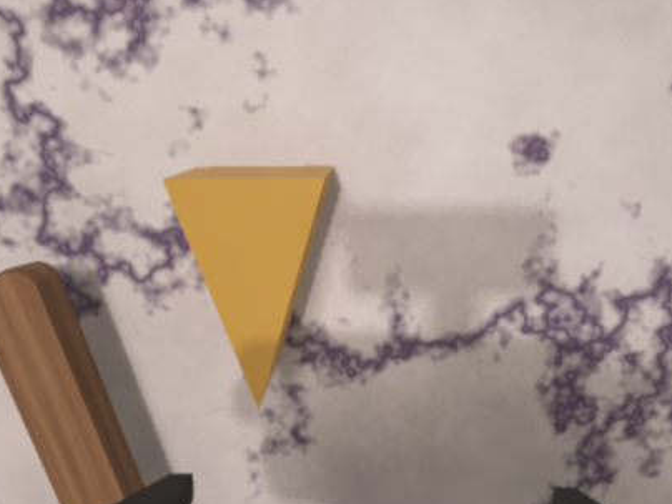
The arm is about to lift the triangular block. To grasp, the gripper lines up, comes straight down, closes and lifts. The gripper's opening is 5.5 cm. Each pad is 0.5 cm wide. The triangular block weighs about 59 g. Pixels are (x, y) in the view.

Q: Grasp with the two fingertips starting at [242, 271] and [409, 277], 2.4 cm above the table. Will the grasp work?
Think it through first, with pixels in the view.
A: Way in: a finger hits the triangular block at [227, 287].
Answer: No
